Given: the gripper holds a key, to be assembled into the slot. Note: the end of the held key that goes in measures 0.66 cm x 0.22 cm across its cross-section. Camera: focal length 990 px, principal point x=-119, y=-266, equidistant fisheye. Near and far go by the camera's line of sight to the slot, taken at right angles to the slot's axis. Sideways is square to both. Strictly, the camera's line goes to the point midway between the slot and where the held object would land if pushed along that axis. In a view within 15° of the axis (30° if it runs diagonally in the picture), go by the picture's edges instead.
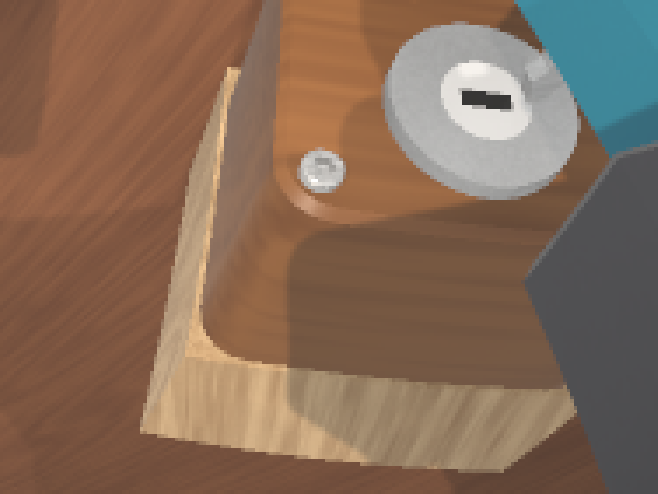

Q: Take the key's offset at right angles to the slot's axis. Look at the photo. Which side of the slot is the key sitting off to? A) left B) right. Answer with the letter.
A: B
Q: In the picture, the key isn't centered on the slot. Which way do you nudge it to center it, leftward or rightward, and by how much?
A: Leftward, 4.5 mm
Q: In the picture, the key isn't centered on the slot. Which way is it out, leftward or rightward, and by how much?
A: Rightward, 4.5 mm
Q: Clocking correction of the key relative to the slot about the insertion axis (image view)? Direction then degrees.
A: CW 19 deg
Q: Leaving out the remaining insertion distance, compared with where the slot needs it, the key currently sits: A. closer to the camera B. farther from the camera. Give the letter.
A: A
